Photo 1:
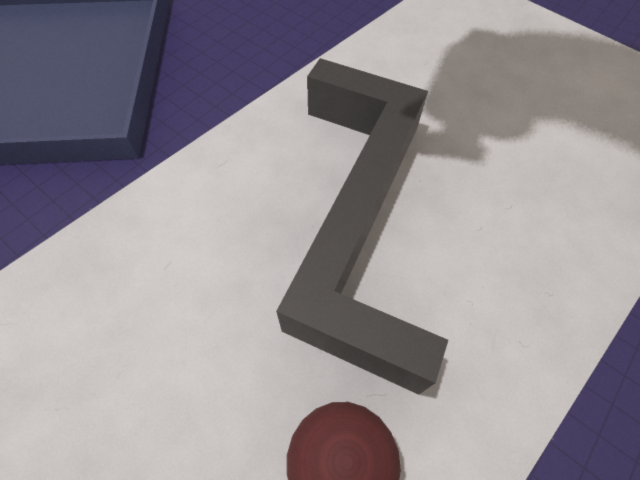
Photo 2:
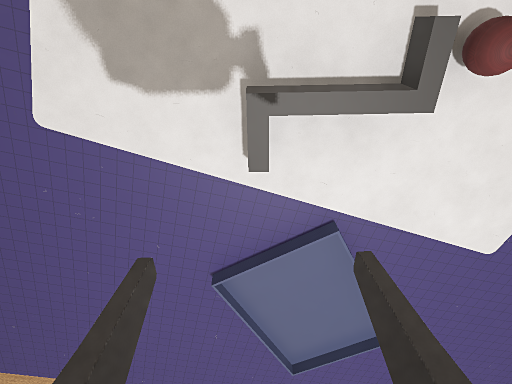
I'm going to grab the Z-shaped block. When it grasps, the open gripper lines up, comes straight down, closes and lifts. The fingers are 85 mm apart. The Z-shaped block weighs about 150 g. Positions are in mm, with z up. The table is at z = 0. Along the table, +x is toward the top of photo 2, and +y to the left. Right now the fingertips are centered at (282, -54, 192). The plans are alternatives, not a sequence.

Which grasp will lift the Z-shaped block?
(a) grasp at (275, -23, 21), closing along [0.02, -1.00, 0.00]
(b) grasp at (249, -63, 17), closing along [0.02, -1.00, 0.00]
(b)
